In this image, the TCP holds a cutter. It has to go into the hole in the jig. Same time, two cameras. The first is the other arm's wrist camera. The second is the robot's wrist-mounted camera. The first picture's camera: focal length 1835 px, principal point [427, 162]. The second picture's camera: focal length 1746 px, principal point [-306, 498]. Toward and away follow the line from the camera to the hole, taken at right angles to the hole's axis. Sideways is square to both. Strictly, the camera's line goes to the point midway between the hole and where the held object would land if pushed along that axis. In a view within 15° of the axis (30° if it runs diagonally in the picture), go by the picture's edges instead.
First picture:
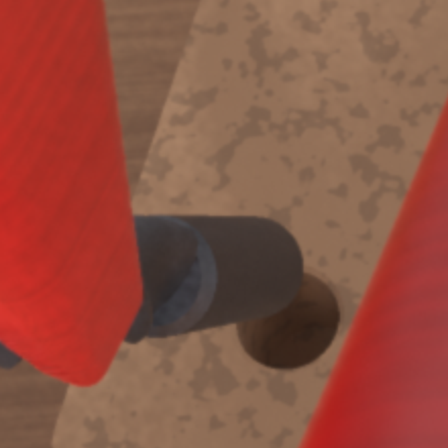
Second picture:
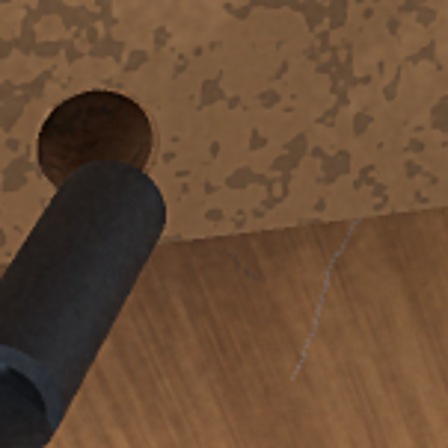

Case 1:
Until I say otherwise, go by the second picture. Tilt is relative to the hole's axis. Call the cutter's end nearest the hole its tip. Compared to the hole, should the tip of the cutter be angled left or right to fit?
Left.
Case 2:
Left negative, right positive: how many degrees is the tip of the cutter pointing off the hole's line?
23°
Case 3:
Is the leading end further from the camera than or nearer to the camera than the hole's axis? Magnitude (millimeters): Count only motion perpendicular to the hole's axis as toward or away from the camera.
Nearer, 0.3 mm
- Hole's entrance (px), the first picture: [286, 317]
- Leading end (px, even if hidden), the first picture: [256, 267]
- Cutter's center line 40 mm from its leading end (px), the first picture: [156, 276]
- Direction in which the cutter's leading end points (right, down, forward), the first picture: [0.16, 0.03, 0.99]
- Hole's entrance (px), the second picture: [95, 147]
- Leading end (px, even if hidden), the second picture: [113, 205]
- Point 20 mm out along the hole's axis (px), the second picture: [116, 213]
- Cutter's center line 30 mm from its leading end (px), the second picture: [31, 344]
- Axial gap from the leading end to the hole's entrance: 18.2 mm
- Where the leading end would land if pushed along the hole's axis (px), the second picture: [94, 145]
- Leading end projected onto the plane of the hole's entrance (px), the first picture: [284, 318]
